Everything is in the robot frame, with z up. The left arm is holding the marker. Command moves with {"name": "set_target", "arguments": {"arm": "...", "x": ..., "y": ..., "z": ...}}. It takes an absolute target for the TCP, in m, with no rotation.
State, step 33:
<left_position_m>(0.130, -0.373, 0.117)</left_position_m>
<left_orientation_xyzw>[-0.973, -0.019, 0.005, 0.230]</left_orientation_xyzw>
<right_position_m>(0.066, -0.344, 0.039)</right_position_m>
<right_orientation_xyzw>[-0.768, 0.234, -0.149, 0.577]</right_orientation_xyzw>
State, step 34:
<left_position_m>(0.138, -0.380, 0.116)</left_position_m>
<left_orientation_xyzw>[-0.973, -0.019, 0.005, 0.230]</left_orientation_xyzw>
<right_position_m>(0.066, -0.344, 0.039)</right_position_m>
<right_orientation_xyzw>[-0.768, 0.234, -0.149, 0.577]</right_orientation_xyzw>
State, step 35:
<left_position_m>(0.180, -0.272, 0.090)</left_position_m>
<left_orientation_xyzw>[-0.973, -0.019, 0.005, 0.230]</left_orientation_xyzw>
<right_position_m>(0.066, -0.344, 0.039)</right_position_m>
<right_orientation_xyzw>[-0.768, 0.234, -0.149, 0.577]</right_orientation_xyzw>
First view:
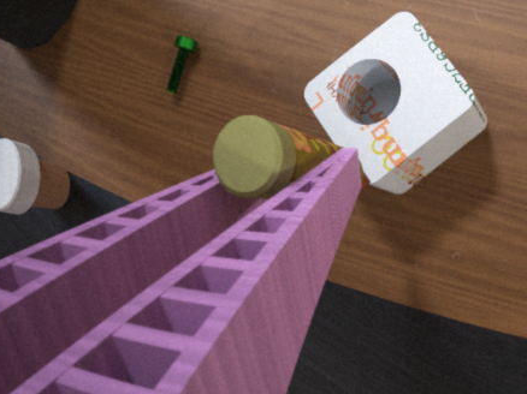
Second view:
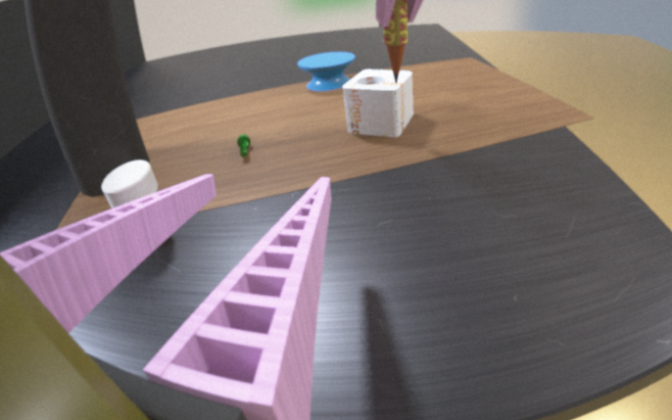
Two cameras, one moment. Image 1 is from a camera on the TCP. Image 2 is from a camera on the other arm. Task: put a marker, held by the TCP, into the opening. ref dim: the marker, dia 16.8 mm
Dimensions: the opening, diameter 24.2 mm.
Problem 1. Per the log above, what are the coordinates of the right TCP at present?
(0.066, -0.344, 0.039)

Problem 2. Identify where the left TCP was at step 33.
(0.130, -0.373, 0.117)
